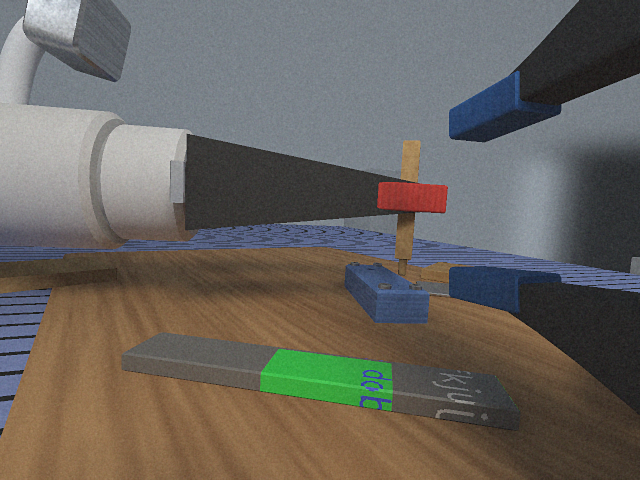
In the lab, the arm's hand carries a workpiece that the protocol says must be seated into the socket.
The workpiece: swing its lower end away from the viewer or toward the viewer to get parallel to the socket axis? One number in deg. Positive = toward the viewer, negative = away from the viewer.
0

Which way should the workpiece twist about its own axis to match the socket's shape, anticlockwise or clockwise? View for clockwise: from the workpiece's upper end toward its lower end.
Anticlockwise

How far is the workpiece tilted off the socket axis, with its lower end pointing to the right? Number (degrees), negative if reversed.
0

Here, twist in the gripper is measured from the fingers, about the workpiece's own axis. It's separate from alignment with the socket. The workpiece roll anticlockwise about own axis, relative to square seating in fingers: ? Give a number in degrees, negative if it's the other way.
-23

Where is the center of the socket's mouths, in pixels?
(381, 276)

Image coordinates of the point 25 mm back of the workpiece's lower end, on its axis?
(406, 227)

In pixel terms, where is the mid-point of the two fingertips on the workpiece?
(418, 200)

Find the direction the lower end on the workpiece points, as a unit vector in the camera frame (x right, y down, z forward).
[-0.05, 0.99, 0.09]

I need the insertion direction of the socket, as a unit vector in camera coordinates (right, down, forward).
[-0.05, 0.99, 0.09]

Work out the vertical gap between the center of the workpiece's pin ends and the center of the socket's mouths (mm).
5.6

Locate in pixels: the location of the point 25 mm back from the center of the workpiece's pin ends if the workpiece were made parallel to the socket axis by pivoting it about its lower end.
(406, 227)

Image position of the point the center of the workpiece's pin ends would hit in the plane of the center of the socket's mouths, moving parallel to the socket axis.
(402, 277)

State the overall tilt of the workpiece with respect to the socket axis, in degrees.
0
